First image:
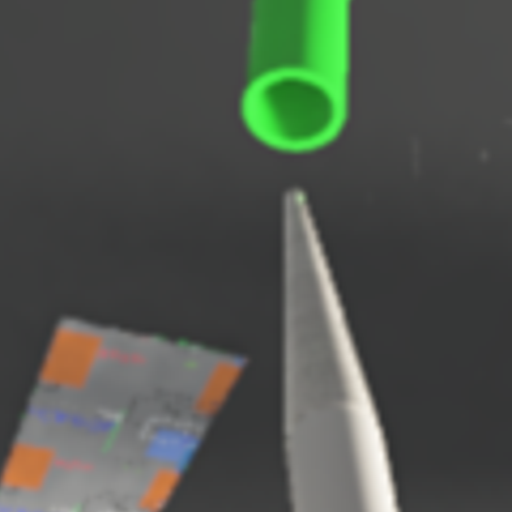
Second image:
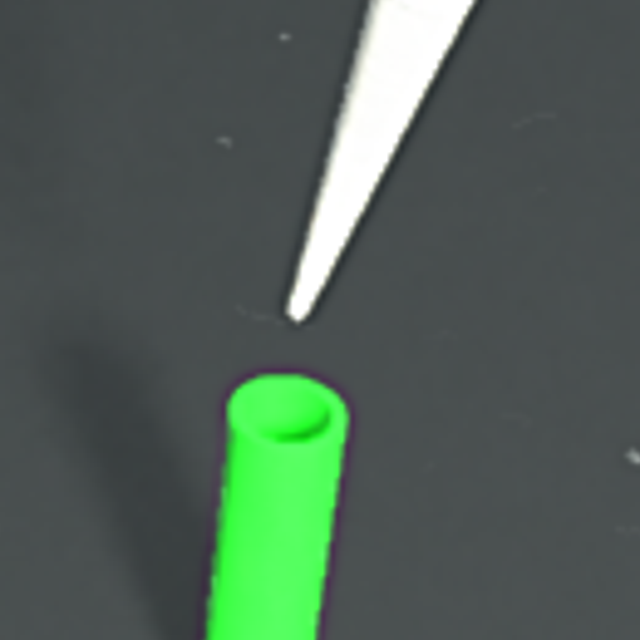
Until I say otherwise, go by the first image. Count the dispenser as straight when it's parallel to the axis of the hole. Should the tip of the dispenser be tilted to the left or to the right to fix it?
The tip should be tilted to the right.

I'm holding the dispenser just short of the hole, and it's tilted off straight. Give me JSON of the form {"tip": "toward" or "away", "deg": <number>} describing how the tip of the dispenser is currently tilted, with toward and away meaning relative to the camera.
{"tip": "away", "deg": 9}
